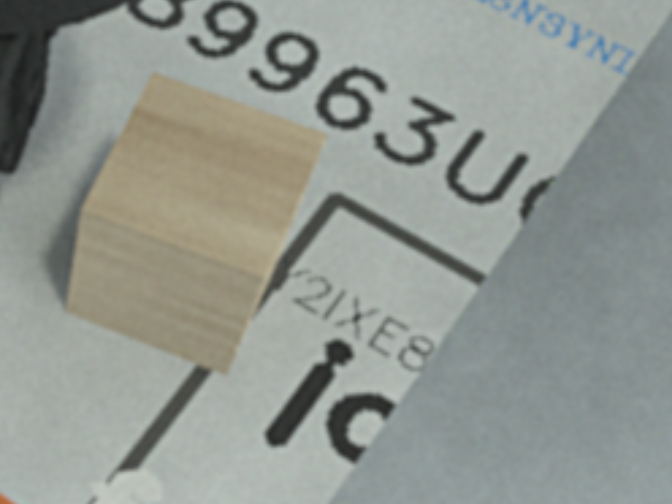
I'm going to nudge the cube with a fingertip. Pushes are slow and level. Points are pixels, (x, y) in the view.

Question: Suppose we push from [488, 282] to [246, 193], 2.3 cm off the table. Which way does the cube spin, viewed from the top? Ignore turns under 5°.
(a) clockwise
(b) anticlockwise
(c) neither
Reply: b
